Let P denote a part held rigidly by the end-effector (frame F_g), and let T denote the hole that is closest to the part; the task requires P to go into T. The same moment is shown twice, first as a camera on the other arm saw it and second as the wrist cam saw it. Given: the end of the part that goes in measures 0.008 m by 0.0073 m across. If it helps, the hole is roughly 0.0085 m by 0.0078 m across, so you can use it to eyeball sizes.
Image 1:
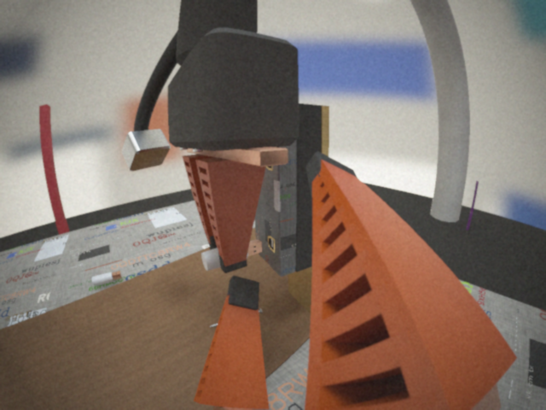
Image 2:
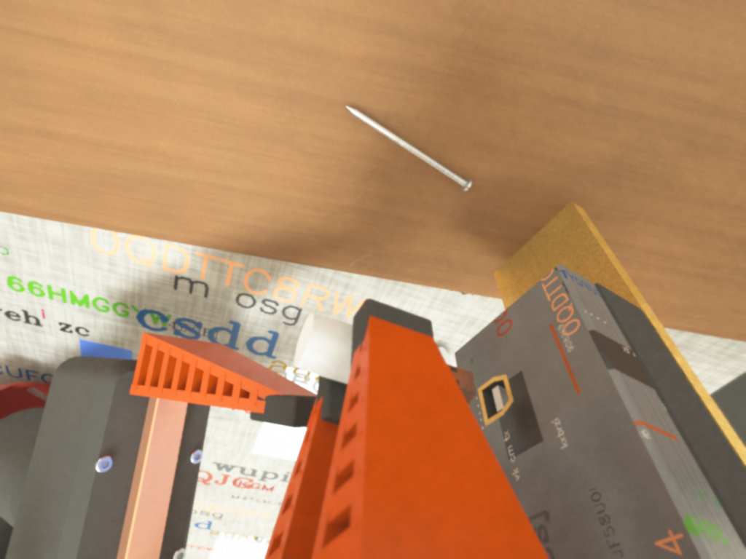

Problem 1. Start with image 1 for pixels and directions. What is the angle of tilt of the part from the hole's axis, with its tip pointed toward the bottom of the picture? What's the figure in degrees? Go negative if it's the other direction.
-3
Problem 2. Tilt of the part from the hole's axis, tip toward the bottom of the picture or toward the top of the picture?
up
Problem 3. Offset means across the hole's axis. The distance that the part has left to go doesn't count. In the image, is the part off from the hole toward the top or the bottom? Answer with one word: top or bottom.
top
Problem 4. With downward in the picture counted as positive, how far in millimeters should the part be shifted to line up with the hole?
+1.3 mm
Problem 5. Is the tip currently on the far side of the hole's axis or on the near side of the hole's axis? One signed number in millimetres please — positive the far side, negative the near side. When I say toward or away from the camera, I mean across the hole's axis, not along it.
-0.8
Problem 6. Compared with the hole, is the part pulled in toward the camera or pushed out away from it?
Pulled in
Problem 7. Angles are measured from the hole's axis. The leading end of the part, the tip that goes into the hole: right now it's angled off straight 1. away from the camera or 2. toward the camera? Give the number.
1
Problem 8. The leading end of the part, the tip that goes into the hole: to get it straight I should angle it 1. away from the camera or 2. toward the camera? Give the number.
2
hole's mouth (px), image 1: [271, 243]
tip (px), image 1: [259, 244]
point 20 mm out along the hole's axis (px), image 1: [245, 250]
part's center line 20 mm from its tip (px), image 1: [233, 252]
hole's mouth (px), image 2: [495, 397]
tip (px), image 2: [466, 390]
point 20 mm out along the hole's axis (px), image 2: [431, 370]
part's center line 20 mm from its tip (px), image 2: [392, 367]
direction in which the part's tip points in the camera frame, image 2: [0.90, 0.34, 0.28]
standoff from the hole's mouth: 9.6 mm
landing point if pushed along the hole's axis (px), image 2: [496, 402]
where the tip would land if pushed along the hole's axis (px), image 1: [271, 241]
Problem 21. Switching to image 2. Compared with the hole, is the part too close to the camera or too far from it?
Too close
